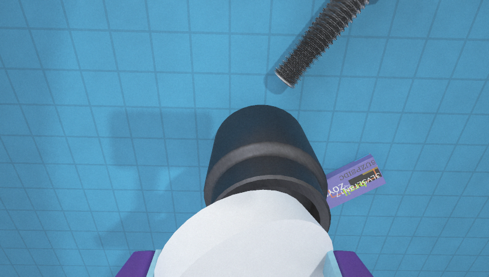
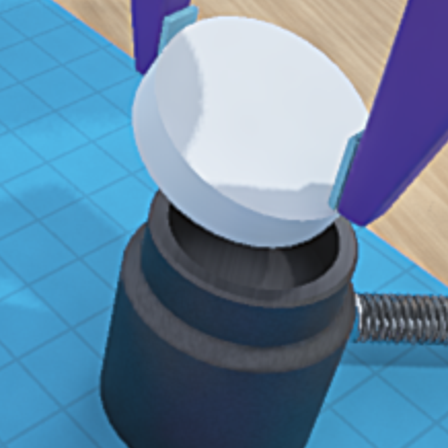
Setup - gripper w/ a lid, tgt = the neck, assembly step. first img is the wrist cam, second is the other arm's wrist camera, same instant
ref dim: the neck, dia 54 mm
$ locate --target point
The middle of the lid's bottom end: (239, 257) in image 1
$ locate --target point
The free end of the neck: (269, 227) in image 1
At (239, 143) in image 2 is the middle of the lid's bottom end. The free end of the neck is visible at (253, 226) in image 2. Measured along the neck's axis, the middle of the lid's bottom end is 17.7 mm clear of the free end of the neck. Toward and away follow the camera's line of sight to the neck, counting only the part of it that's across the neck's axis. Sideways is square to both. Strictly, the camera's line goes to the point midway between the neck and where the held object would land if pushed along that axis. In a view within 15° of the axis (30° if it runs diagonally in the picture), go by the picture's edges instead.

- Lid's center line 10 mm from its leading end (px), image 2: (258, 122)
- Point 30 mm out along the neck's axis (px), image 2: (278, 137)
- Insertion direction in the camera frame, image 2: [-0.04, 0.77, 0.64]
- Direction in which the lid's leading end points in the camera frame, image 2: [-0.27, 0.52, 0.81]
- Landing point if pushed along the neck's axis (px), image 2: (226, 193)
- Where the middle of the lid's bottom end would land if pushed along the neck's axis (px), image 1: (240, 221)
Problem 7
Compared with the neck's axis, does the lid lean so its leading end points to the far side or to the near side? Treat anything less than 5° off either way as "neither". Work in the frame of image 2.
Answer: Far side
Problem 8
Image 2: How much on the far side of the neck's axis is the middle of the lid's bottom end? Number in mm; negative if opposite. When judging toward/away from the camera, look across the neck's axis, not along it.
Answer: +9.8
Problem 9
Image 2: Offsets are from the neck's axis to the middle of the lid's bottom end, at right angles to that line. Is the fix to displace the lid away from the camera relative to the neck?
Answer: No
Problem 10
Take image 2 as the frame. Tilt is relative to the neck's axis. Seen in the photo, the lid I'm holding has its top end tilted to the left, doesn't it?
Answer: No
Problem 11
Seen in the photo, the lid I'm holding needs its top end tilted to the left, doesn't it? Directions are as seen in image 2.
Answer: Yes
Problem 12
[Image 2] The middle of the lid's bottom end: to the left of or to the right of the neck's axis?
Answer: Left
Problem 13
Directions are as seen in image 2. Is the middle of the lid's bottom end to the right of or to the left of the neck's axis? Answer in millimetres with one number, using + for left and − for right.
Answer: +8.7
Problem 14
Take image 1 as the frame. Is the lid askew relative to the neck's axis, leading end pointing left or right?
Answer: Left
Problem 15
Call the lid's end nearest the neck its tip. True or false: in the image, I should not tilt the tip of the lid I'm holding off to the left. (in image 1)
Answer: True
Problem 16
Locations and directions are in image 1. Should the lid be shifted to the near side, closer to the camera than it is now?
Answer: No
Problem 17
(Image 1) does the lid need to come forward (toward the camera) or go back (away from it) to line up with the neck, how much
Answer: back, 4.4 mm
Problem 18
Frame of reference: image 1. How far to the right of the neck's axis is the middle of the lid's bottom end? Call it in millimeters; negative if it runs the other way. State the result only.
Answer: -12.3
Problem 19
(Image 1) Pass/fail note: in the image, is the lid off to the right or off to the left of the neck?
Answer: Off to the left
